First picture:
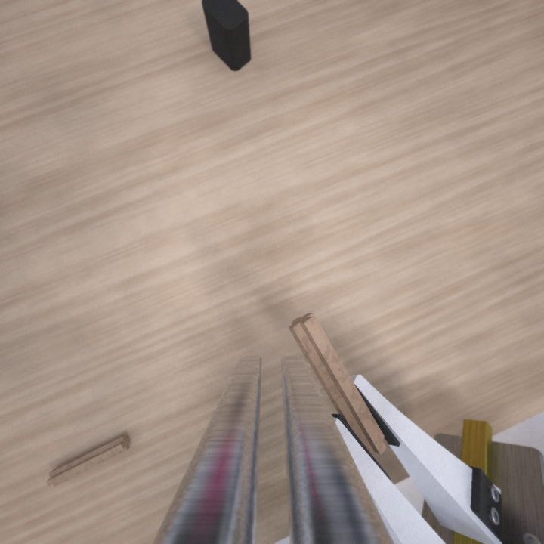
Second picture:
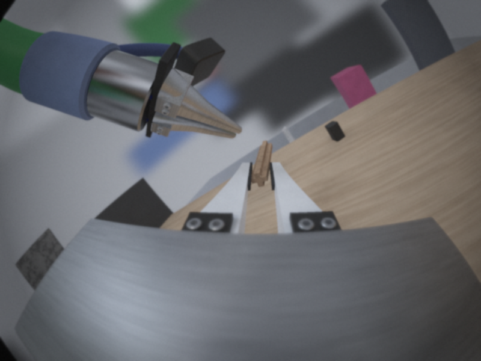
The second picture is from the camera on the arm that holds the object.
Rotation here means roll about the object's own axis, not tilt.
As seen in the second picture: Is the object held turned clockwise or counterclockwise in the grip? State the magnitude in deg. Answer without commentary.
16° counterclockwise

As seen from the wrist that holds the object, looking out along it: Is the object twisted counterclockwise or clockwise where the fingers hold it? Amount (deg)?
16° counterclockwise

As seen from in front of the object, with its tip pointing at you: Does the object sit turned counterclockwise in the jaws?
no

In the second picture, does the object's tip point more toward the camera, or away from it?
away

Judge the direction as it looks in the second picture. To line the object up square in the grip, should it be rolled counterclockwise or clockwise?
clockwise
